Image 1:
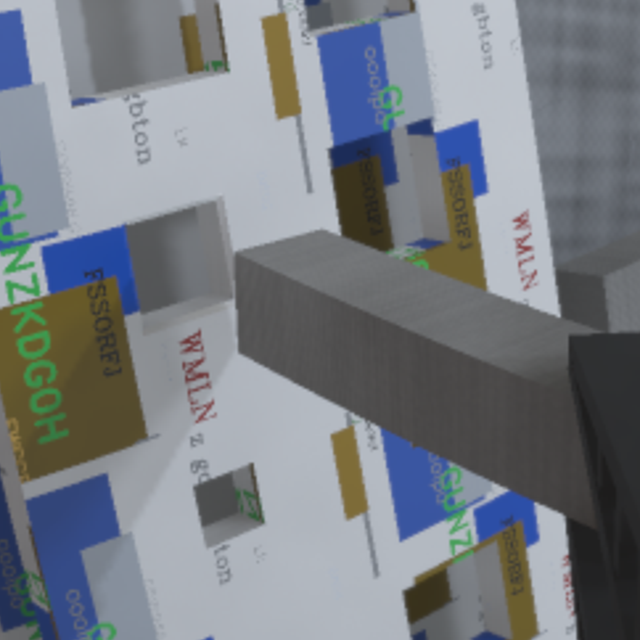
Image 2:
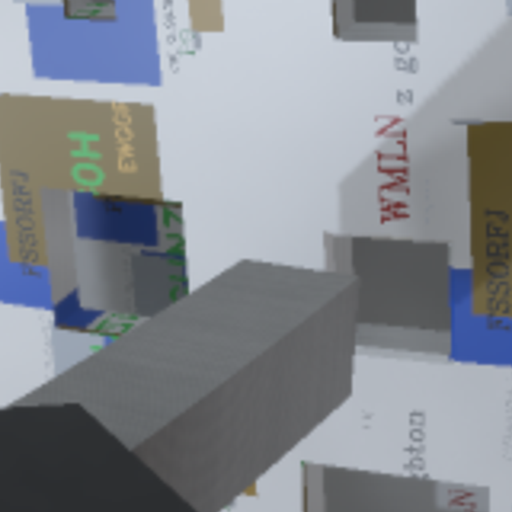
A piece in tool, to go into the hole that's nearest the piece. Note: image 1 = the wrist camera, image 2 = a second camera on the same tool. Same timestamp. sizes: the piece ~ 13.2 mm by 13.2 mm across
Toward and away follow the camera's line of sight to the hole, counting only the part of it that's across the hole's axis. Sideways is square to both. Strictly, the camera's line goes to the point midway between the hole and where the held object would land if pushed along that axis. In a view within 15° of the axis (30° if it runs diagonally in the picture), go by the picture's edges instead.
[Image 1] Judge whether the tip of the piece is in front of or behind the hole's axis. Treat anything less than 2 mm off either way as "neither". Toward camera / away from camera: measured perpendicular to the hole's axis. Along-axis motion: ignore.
Behind
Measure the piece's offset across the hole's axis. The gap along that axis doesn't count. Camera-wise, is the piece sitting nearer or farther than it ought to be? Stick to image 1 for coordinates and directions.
farther
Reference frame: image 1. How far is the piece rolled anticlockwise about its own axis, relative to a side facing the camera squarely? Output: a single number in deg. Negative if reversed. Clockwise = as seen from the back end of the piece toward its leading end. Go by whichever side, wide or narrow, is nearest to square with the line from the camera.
34
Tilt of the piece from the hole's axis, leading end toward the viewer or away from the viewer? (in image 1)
Toward
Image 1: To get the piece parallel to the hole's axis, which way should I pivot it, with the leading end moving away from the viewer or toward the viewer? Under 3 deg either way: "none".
Away
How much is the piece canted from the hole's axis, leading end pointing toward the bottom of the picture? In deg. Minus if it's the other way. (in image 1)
-7
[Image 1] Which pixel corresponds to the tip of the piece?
(280, 290)
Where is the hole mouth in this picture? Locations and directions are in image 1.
(183, 264)
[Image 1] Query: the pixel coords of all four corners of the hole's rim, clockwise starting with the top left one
(127, 226), (219, 200), (236, 300), (146, 329)
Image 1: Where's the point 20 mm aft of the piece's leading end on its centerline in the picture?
(388, 339)
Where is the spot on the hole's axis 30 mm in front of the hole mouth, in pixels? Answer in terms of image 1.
(327, 301)
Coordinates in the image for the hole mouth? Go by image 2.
(389, 298)
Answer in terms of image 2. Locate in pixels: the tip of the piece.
(297, 327)
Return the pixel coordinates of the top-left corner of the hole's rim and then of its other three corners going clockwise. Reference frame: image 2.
(329, 237), (446, 246), (449, 358), (334, 346)
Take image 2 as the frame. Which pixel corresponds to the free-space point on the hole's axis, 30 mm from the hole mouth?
(275, 433)
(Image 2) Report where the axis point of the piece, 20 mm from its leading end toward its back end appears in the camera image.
(210, 393)
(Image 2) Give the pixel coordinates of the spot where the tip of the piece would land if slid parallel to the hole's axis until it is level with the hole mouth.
(346, 271)
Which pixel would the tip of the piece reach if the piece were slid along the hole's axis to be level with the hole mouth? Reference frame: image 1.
(219, 274)
